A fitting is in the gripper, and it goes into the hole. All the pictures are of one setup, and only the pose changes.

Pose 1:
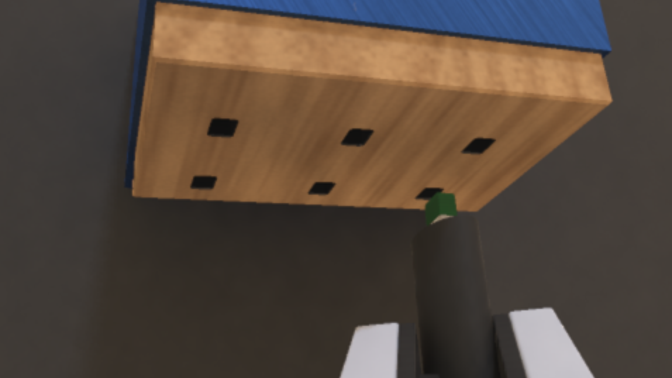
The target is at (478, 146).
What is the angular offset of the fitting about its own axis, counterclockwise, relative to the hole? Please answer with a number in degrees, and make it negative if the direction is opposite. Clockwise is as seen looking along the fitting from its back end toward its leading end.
-2

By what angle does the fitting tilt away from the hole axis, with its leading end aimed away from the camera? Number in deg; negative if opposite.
3

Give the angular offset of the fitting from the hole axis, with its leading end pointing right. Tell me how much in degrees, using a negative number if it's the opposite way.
0

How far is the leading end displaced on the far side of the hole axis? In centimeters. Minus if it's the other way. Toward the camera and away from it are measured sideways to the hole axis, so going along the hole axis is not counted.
-0.5
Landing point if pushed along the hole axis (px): (432, 139)

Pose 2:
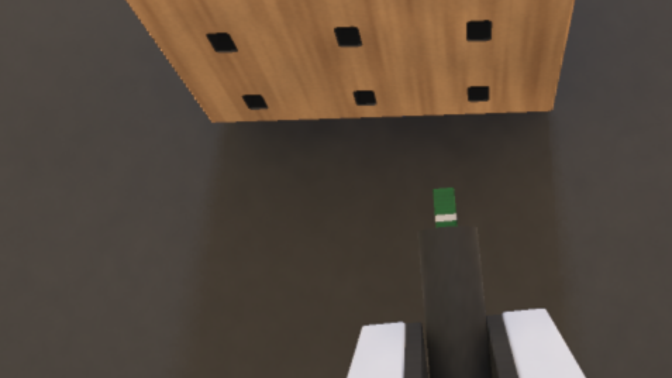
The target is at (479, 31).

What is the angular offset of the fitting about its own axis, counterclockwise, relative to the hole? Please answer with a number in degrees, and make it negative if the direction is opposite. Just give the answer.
0

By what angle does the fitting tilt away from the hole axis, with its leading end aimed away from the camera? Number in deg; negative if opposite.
-14

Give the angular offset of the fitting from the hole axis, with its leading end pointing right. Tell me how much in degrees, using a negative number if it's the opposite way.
-4

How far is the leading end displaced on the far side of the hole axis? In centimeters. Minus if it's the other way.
0.0
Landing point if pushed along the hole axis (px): (439, 34)

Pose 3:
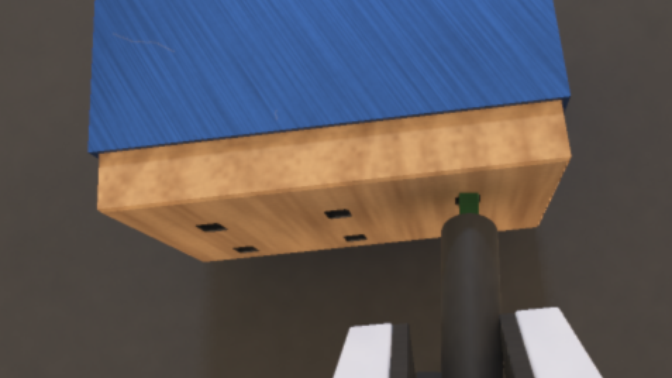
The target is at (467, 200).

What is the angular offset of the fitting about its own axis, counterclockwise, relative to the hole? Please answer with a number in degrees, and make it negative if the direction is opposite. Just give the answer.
0

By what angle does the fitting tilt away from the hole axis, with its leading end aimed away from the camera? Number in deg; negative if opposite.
12

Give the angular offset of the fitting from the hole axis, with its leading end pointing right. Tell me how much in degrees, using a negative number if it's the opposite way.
6

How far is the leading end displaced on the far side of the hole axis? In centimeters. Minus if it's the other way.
-0.4
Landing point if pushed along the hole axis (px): (468, 194)

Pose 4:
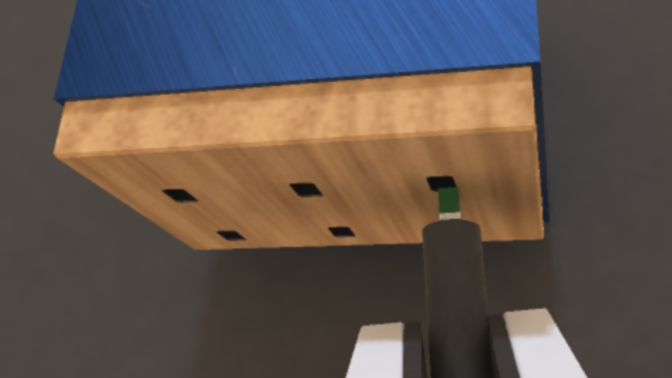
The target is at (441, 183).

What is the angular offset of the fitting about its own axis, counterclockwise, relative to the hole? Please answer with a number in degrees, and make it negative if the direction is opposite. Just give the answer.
-6

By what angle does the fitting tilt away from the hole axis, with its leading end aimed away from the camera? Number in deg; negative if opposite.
-6

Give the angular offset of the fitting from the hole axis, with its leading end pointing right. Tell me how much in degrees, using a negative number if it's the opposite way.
-3

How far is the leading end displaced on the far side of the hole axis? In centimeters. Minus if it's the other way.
0.1
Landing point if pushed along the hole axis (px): (448, 186)

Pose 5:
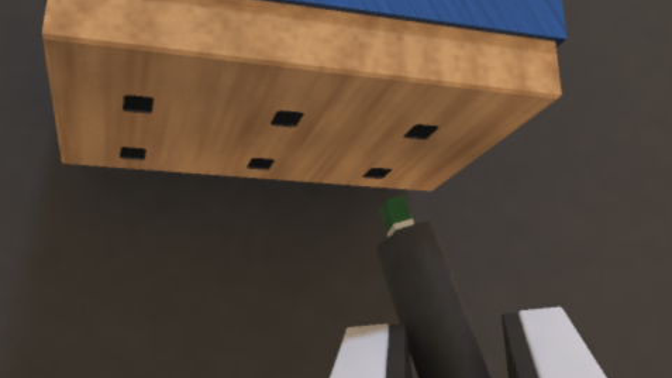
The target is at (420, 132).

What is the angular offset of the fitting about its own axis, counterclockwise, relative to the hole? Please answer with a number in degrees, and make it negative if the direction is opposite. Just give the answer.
7

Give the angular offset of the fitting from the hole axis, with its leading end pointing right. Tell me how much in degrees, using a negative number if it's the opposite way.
-18

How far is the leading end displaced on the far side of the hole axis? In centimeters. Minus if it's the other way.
0.0
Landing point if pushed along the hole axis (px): (389, 134)
